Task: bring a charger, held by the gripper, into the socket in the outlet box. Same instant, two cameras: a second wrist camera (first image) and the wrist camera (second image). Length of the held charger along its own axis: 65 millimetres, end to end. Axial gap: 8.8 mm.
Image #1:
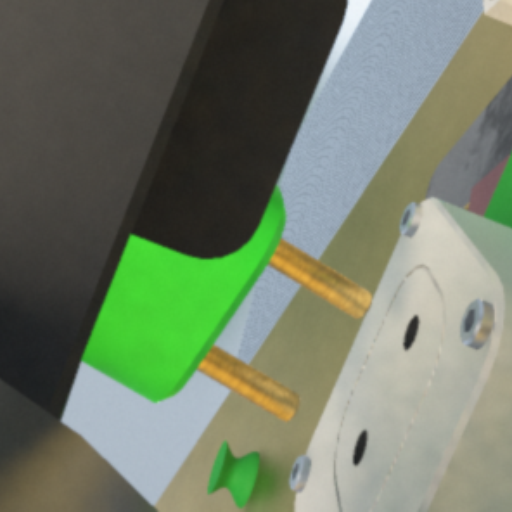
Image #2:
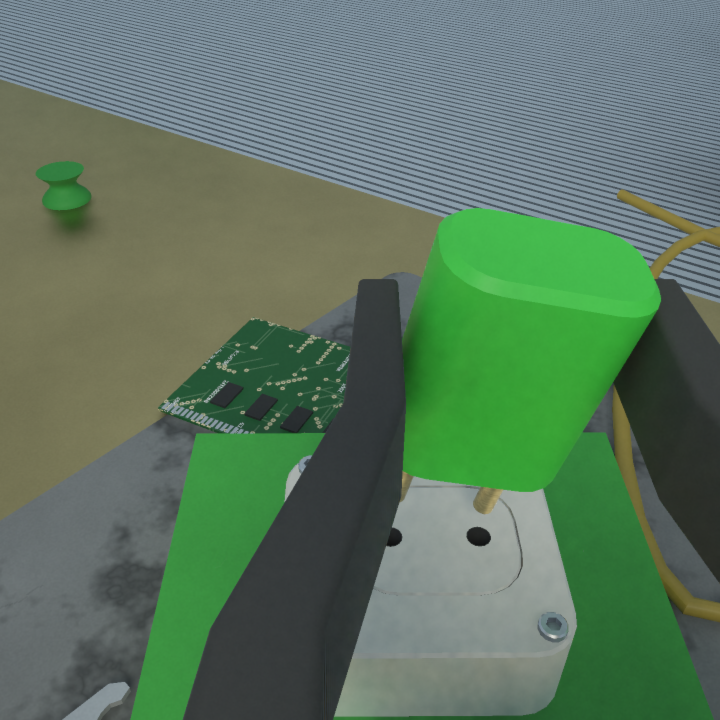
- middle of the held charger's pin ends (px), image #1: [329, 358]
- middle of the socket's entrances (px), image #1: [385, 390]
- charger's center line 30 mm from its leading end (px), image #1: [158, 255]
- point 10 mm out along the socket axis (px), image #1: [321, 365]
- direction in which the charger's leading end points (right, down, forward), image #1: [0.84, 0.53, 0.12]
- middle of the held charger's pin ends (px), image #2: [438, 501]
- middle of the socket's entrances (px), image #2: [434, 536]
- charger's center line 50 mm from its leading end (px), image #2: [520, 324]
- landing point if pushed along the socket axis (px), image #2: [435, 528]
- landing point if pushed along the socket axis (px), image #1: [384, 380]
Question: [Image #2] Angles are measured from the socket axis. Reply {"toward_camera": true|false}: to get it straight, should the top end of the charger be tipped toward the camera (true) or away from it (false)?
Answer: {"toward_camera": false}
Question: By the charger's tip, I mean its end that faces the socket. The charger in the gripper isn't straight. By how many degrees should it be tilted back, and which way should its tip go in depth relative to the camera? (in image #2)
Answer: 3°, tip toward the camera
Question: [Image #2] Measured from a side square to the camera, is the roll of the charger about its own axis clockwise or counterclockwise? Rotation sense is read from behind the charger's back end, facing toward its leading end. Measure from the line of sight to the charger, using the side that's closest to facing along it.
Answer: counterclockwise
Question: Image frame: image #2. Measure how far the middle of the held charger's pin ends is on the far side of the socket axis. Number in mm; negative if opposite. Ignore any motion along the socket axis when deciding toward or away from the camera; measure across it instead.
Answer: +2.3
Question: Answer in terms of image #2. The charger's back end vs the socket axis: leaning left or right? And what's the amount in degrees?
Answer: right, 12°
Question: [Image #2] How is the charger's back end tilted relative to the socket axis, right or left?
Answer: right
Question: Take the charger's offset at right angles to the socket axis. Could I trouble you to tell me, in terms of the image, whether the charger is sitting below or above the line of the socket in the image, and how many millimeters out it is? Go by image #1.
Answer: Above, 1.3 mm
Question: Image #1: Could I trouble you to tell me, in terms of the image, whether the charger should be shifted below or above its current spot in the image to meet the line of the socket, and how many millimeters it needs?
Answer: Below, 1.3 mm
